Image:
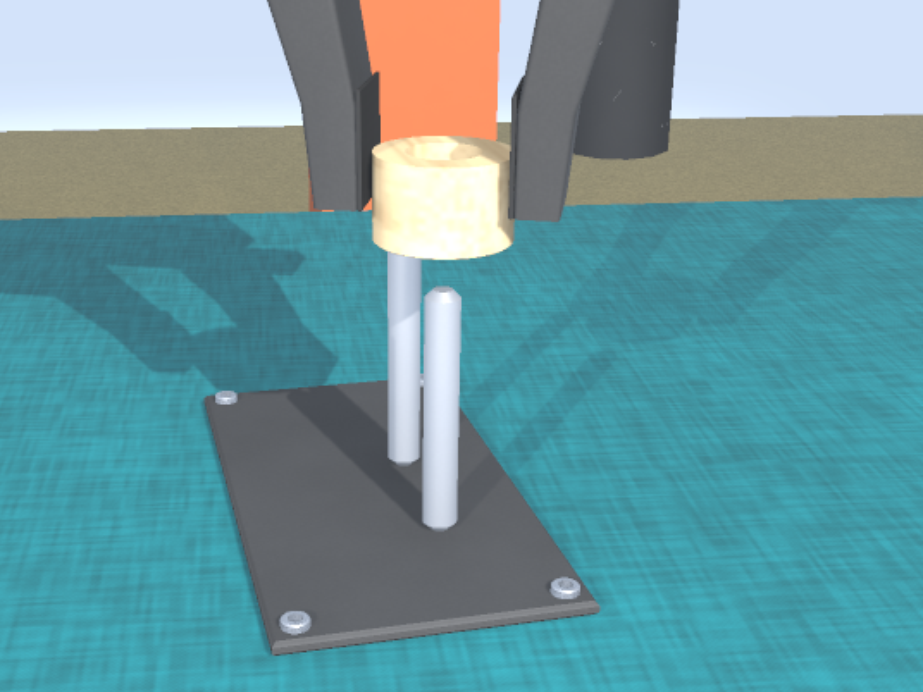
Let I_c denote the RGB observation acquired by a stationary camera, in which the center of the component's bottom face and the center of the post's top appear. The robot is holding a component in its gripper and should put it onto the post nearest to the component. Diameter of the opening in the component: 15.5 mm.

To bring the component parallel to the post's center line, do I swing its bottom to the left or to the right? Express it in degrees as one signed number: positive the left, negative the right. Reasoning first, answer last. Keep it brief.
Bottom at [443, 239]
10 mm back along its center line: [443, 190]
If it were straight, that would be at [443, 190]
The difference has a component of 0.0 px to the left
At about 5.03 px/mm, that's 0.0 / 5.03 = 0.0 mm
Its top leans asin(0.0 / 10) = 0° that way
=> 0

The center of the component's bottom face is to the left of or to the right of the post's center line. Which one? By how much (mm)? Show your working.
Bottom at [443, 239], post at [443, 289]
Gap along the axis ≈ 11.4 mm
Pushed straight on, it lands at [442, 293]
Its miss has a component of 0.7 px to the left
Scale that way ≈ 4.85 px/mm
Offset = 0.7 / 4.85 = 0.1 mm
=> 0.1 mm left

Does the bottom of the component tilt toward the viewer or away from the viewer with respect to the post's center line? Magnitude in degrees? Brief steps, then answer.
If it were straight, the component would be seen about 74° from end-on
It's seen about 74° from end-on
Its top leans 74 - 74 = 0°
=> 0°
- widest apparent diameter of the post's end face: 20 px
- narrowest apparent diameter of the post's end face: 6 px
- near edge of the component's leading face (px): [442, 260]
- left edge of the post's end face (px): [433, 289]
